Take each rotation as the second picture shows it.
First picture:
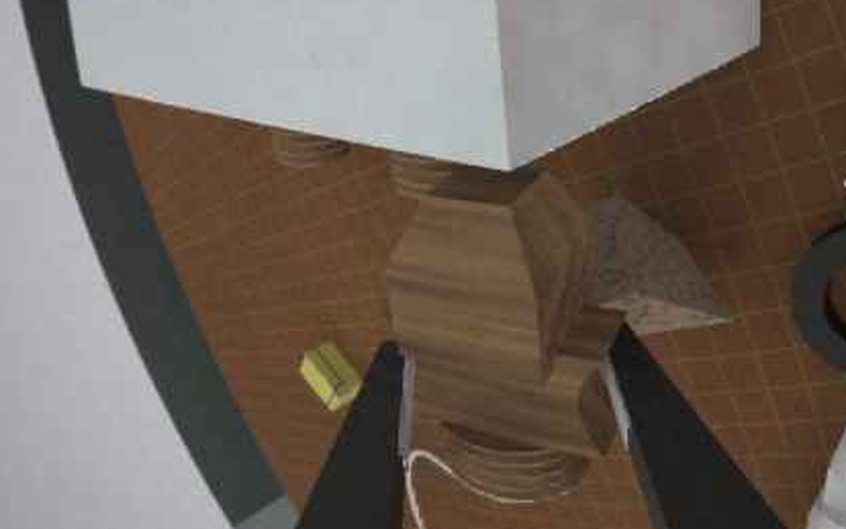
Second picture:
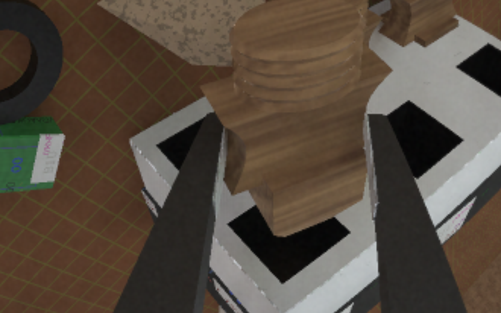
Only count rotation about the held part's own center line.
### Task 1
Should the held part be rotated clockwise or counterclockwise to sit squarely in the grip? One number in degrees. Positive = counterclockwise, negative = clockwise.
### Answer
-28

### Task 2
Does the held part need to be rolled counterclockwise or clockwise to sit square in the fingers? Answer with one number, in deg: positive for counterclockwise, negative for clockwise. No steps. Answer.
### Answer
-28
